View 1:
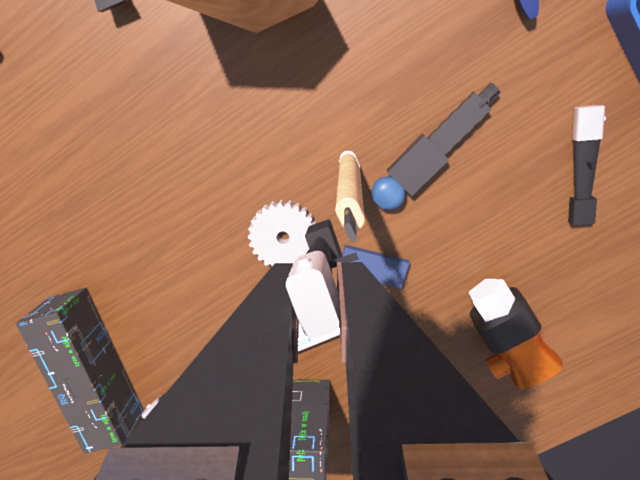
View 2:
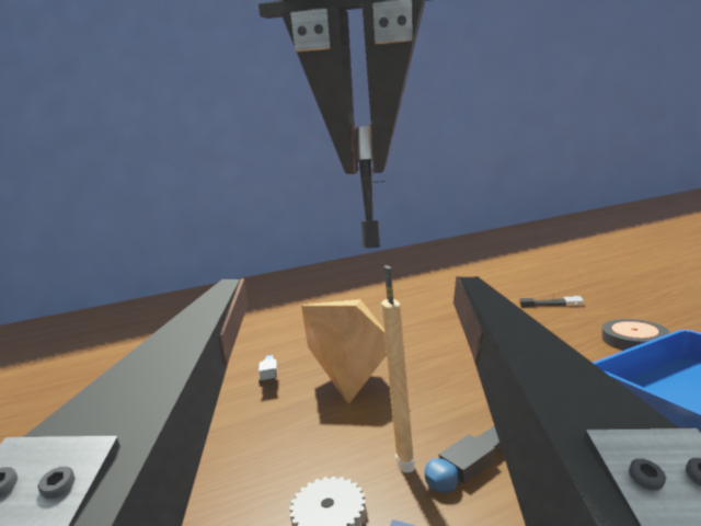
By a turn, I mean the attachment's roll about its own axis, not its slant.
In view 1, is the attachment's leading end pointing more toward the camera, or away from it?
away

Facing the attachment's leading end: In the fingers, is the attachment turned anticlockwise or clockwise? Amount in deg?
19 deg clockwise

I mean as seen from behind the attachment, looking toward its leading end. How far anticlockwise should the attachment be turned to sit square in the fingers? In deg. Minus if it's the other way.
-19

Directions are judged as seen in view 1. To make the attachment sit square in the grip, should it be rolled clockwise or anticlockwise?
clockwise
